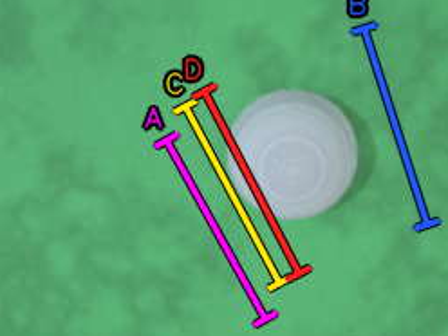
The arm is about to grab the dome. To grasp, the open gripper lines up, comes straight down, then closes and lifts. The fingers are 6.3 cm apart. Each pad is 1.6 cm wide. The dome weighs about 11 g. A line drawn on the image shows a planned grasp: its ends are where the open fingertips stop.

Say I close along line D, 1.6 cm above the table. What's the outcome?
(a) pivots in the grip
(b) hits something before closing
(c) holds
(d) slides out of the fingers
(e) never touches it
d
